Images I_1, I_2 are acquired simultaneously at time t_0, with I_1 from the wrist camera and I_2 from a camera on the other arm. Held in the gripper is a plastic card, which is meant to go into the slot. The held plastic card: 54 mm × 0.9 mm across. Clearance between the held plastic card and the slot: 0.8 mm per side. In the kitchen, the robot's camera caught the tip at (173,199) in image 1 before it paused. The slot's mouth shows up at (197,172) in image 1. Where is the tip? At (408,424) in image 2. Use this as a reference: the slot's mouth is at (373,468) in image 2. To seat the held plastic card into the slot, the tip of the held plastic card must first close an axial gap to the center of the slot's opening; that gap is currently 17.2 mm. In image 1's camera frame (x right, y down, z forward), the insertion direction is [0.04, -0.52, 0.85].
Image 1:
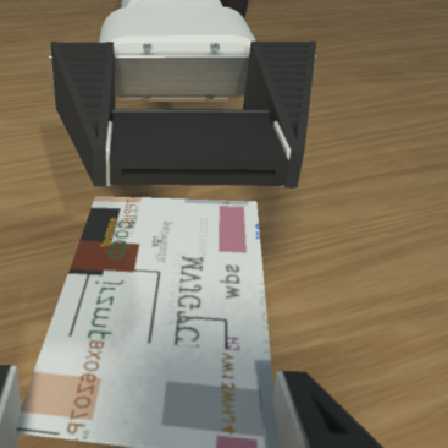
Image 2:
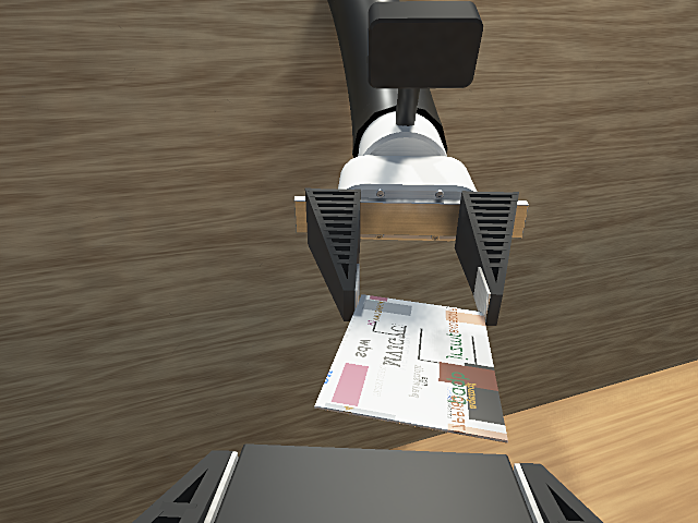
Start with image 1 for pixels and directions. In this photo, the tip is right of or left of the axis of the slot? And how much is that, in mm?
left, 10 mm
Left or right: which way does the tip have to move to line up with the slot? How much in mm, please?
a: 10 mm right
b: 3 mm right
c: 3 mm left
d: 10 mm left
a
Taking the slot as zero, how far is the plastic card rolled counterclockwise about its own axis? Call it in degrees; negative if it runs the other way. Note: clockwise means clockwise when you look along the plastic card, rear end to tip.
4
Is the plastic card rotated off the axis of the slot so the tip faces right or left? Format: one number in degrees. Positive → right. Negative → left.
8
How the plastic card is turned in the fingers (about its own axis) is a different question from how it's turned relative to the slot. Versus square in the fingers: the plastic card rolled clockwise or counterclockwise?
counterclockwise
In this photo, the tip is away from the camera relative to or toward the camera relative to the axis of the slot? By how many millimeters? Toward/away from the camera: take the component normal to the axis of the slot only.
toward, 2 mm
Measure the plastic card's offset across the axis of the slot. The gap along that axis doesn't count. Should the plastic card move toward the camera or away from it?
away
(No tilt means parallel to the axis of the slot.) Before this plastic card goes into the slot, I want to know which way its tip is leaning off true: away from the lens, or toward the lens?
Away from the lens
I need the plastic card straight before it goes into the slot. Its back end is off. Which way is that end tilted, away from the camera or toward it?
Toward the camera.
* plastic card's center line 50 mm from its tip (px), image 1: (158,311)
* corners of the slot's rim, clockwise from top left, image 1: (121,168), (275,170), (274,175), (121,174)
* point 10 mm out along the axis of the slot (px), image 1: (200,188)
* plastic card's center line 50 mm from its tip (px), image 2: (417,341)
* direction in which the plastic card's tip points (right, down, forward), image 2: [-0.18, 0.31, -0.93]
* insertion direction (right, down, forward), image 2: [-0.05, 0.31, -0.95]
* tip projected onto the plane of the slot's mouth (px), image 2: (413,468)
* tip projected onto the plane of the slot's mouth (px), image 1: (170,171)
